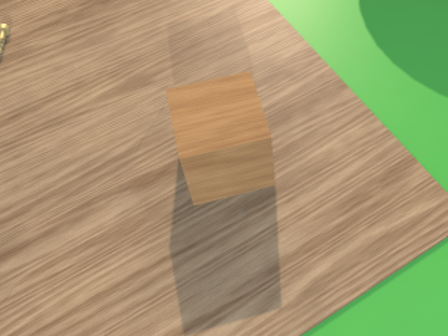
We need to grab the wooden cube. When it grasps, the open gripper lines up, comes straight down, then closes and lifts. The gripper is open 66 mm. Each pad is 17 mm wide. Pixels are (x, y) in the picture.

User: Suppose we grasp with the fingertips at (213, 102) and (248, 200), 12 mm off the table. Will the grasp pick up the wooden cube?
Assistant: Yes.
